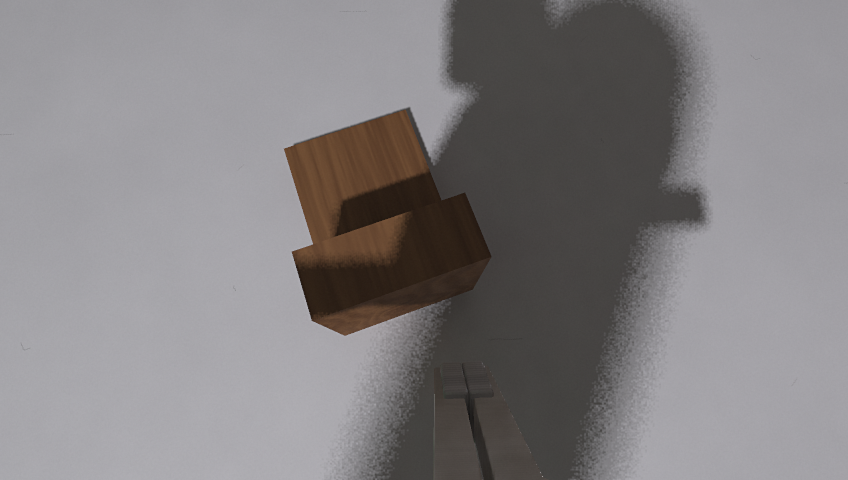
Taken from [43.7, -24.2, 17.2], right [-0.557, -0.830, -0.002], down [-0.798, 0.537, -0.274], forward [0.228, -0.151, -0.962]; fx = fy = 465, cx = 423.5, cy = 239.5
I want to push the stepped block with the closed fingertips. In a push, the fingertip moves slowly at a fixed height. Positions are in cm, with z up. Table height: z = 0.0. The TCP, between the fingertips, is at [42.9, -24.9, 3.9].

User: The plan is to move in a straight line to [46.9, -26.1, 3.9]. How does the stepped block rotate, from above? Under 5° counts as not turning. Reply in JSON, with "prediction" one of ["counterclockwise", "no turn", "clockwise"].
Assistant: {"prediction": "counterclockwise"}

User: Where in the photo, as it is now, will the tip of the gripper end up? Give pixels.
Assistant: [415, 242]

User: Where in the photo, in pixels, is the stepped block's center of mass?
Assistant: [386, 244]
